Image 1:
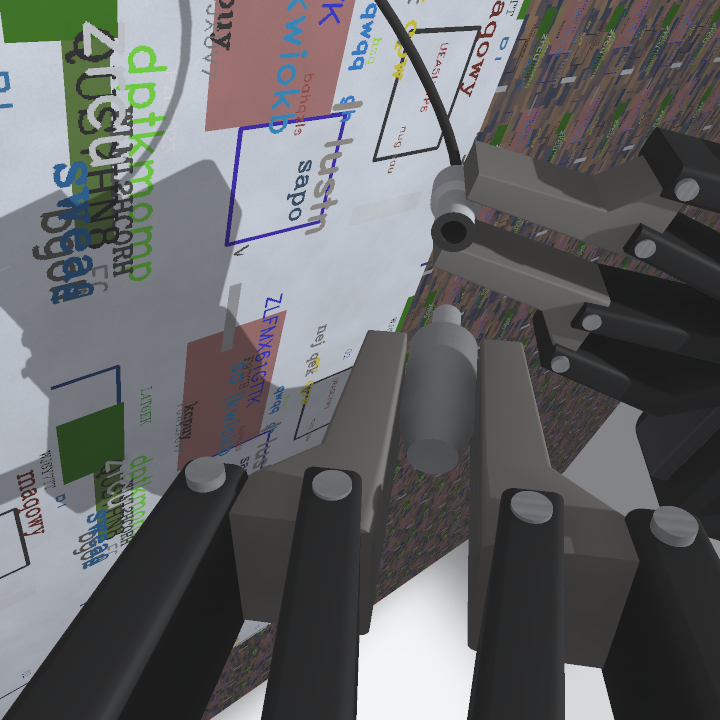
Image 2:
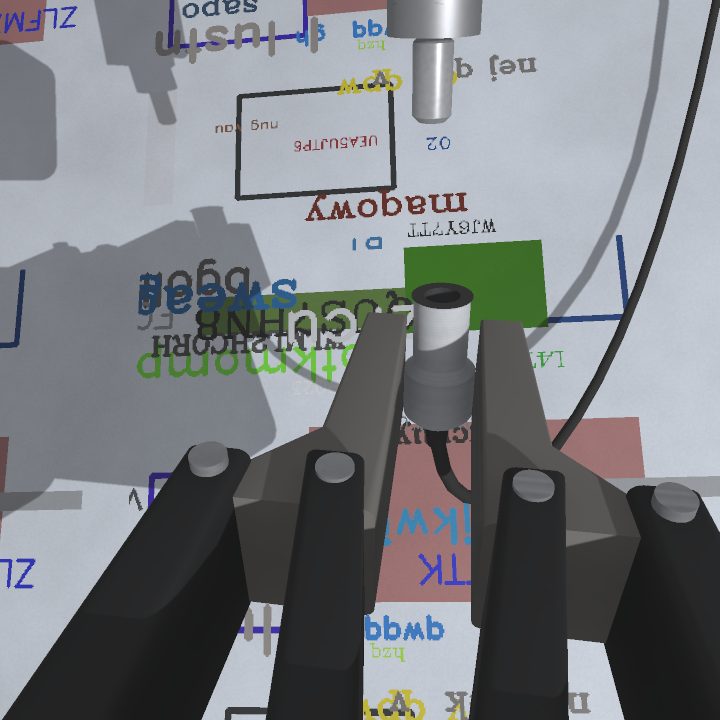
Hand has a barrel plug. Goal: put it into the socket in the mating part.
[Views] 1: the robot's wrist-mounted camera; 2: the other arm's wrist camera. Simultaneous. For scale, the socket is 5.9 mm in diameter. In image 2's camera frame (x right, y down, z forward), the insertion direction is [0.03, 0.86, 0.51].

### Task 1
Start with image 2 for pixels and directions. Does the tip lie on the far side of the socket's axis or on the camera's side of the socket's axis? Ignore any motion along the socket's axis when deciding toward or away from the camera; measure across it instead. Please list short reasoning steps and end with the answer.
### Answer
Image 2: tip at (431, 121), socket at (442, 295)
Image 1: tip at (447, 313), socket at (453, 232)
Let g be the gap along the axis, d the offset away from image 2's camera, and s the offset to the right in image 2
s ≈ -2.5 mm
In image 2 it looks 24.4 mm out along the axis: 0.91 g + 0.42 d + 0.01 s = 24.4
In image 1 it looks 0.1 mm across the axis (right is positive): -0.95 d + 0.31 s = 0.1
Solving: g = 27.3 mm, d = -0.9 mm
Answer: camera's side
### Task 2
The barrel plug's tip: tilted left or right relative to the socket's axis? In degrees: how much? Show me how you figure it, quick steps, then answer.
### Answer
Tip at (431, 121)
10 mm back along its center line: (433, 43)
If it were straight, that would be at (433, 43)
The difference has a component of 0.3 px left
At about 7.54 px/mm, that's 0.3 / 7.54 = 0.0 mm
Its rear end leans asin(0.0 / 10) = 0° that way
Answer: 0°
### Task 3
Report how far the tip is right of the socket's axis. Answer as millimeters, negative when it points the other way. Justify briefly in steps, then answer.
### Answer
Tip at (431, 121), socket at (442, 295)
Gap along the axis ≈ 27.3 mm
Pushed straight in, it lands at (426, 297)
Its miss has a component of 15.7 px left
Scale that way ≈ 6.21 px/mm
Offset = 15.7 / 6.21 = 2.5 mm
Answer: -2.5
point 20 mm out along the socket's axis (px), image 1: (449, 281)
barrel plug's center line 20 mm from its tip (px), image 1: (440, 380)
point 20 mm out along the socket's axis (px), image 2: (447, 171)
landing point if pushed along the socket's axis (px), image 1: (453, 243)
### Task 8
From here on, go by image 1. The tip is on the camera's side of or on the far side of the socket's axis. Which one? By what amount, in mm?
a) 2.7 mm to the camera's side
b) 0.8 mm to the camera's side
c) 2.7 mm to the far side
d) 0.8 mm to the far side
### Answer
c
